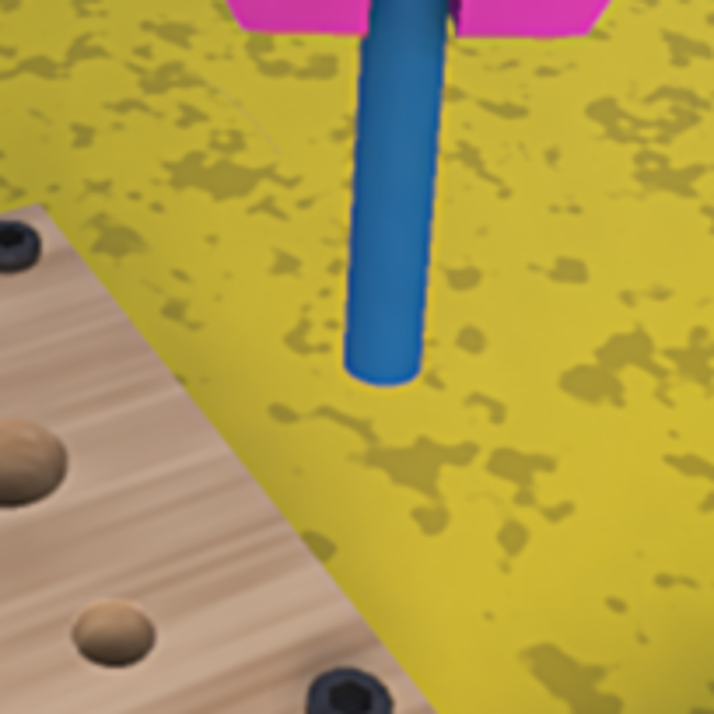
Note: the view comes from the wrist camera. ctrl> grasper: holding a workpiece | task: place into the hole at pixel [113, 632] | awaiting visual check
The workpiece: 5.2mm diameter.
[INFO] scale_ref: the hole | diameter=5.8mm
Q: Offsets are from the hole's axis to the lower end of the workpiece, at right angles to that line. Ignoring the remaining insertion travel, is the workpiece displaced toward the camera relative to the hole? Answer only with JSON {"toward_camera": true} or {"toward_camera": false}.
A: {"toward_camera": false}
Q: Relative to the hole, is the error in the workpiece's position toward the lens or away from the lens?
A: Away from the lens
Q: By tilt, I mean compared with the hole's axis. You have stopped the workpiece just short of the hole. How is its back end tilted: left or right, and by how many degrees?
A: Left, 3°
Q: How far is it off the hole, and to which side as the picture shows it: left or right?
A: 16.0 mm to the right
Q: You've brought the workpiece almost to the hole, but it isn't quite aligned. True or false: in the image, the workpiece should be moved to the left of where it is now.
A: True
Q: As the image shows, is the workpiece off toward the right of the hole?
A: Yes
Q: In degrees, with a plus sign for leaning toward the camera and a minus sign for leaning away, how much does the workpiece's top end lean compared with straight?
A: -7°
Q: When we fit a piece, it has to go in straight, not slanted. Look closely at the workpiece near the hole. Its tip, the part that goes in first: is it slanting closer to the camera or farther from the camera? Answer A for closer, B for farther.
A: A
